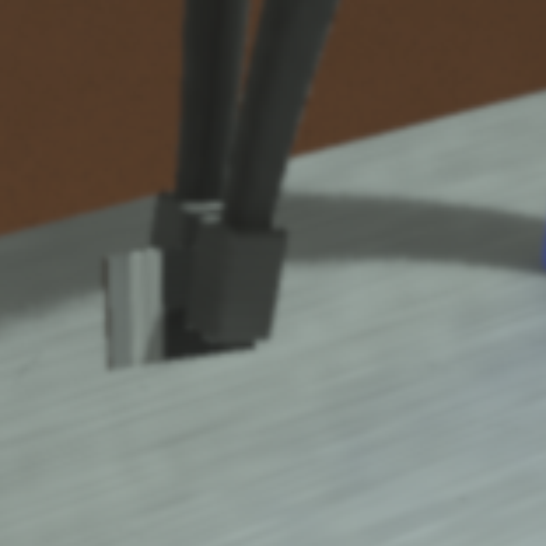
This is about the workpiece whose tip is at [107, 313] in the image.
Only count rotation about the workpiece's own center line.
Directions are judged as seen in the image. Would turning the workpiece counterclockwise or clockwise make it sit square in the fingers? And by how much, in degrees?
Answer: 15 deg clockwise
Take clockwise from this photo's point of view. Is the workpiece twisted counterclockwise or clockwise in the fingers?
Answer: counterclockwise
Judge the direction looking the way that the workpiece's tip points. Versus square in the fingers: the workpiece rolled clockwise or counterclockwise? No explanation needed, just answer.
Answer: clockwise
